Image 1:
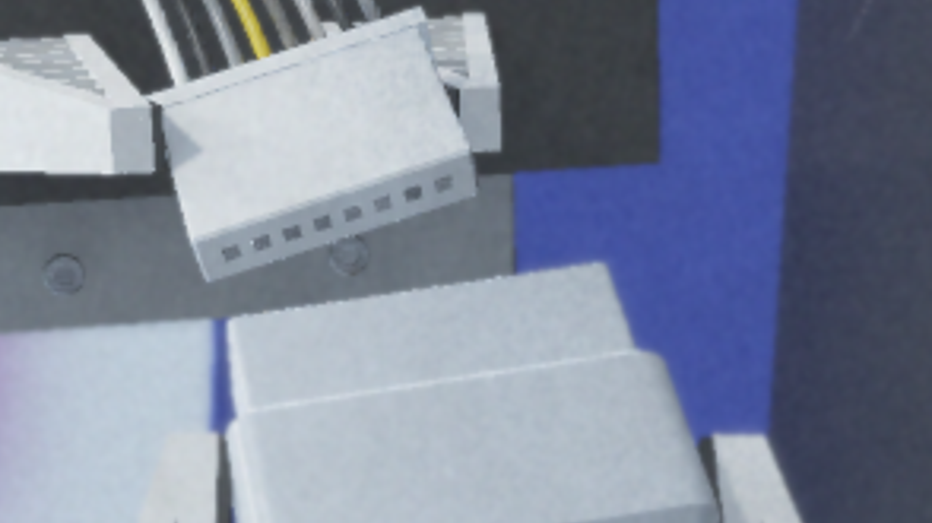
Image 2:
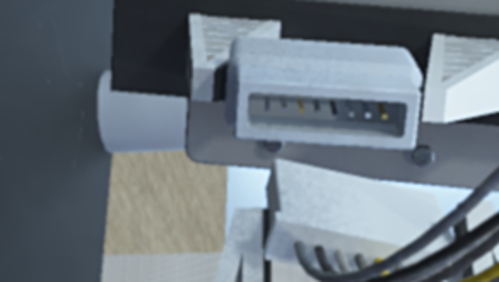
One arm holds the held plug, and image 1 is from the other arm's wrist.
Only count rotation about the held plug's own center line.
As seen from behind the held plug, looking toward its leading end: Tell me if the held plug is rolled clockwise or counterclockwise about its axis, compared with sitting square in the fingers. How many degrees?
16° clockwise
